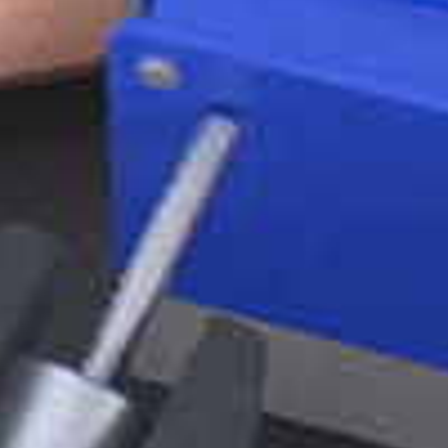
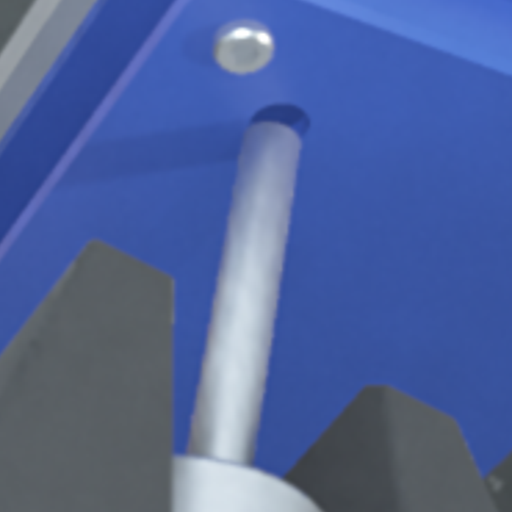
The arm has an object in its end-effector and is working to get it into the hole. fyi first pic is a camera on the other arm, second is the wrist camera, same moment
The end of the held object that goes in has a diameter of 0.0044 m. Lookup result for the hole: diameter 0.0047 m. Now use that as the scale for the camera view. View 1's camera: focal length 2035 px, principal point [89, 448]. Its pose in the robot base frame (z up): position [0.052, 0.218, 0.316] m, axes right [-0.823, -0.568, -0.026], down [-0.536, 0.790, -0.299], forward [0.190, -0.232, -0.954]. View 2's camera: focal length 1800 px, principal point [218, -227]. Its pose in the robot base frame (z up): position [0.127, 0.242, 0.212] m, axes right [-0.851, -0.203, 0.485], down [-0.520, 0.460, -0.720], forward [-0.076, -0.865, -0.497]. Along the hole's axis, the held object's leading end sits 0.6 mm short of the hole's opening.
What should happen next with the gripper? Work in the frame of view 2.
Tilt the object's back end 12.7 degrees right, pivoting on its tip. Shift the object 1 mm right and 1 mm toward the camera. Then push it straight in.
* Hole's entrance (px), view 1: [224, 113]
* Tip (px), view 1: [222, 124]
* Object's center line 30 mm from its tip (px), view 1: [93, 384]
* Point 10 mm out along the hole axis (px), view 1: [198, 200]
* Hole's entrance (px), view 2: [279, 124]
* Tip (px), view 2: [271, 141]
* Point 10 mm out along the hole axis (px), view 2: [292, 230]
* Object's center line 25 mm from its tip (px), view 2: [222, 440]
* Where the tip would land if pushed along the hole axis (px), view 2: [270, 135]
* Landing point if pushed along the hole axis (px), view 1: [224, 119]
